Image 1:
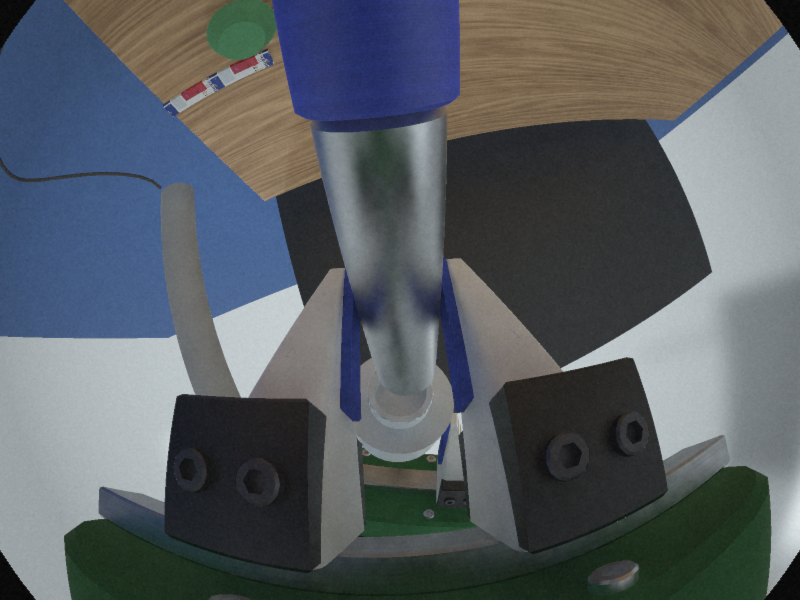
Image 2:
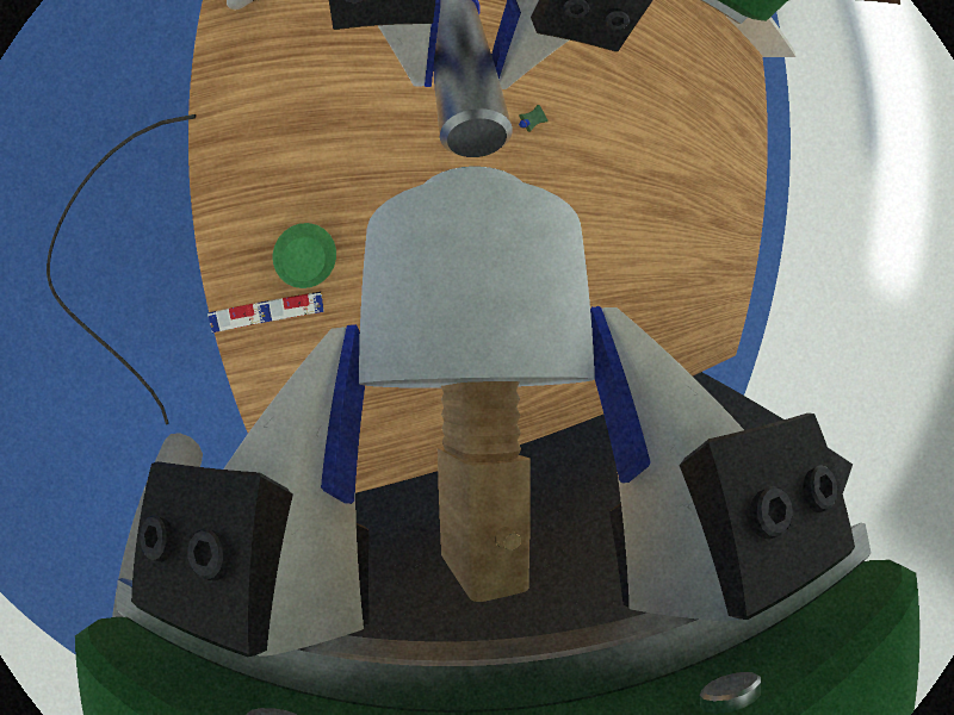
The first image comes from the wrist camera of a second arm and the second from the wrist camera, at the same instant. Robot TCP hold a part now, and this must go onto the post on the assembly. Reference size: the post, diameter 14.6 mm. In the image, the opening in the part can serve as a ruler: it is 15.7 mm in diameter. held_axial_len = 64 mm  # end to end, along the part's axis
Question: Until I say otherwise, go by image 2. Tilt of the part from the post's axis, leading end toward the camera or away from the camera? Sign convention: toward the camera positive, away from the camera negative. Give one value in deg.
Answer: 0
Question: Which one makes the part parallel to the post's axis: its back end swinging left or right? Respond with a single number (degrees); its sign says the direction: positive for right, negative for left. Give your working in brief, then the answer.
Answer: Leading end at [473, 198]
50 mm back along its center line: [479, 494]
If it were straight, that would be at [511, 493]
The difference has a component of 33.0 px left
At about 6.43 px/mm, that's 33.0 / 6.43 = 5.1 mm
Its back end leans asin(5.1 / 50) = 6° that way, so its leading end points right
Final answer: 6
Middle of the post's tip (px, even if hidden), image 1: [406, 370]
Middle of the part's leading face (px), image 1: [400, 391]
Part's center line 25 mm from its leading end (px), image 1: [398, 413]
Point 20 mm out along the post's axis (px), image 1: [409, 397]
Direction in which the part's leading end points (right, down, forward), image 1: [0.03, -0.61, -0.79]
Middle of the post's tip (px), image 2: [477, 139]
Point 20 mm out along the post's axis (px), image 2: [491, 222]
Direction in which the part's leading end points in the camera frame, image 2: [-0.02, -0.99, 0.12]
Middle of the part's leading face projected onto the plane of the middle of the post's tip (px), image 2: [464, 140]
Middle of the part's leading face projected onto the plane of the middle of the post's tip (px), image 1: [396, 370]
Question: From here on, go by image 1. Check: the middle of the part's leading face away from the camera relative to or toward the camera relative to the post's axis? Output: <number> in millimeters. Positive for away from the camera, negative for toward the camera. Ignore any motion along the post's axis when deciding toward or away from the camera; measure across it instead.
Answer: 0.6
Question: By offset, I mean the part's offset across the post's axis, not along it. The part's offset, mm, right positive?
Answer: -2.4 mm
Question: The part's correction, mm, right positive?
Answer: 2.4 mm
